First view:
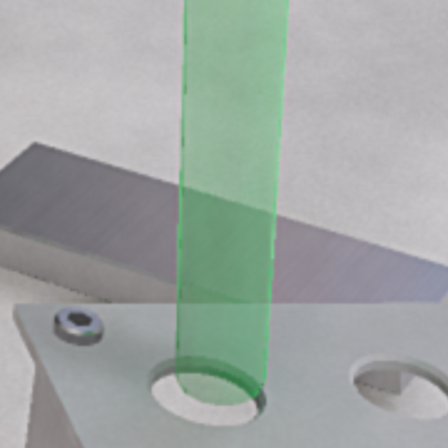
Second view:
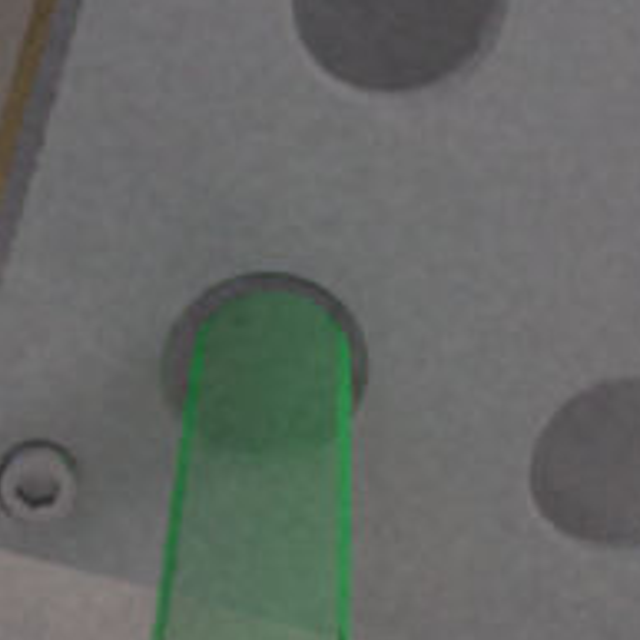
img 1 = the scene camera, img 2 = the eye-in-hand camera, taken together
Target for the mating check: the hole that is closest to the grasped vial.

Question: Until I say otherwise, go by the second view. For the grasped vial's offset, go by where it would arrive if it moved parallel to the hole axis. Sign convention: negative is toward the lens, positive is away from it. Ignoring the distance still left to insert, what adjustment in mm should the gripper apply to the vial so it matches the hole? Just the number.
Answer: 1.3

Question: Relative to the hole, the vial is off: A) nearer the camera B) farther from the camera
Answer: A

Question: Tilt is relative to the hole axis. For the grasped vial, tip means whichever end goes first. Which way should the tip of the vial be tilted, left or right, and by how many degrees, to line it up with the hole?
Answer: Left, 7 degrees

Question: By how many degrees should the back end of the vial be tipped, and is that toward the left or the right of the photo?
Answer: 7°, toward the right.

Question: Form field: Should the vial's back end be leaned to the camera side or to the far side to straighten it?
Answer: The back end should be leaned 5° to the camera side.

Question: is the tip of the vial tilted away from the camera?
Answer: no

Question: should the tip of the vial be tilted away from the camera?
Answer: yes
